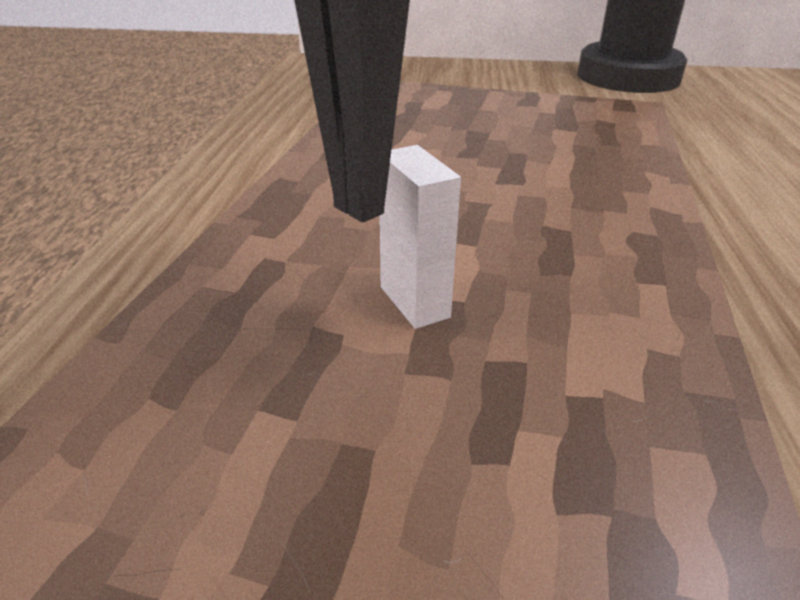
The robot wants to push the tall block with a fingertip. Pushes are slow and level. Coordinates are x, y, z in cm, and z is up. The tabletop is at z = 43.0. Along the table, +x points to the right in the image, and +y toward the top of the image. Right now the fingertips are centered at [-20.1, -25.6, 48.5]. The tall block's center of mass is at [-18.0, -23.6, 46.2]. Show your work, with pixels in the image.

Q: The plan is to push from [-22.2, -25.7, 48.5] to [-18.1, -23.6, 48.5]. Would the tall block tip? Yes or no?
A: Center of mass: [416, 238]
Path: [297, 210] to [414, 185]
The push is 5.5 cm up, and the edge of the base is 0.8 cm past the center of mass.
Tipping takes table friction over about 0.1, and most tables have more.
Answer: Yes
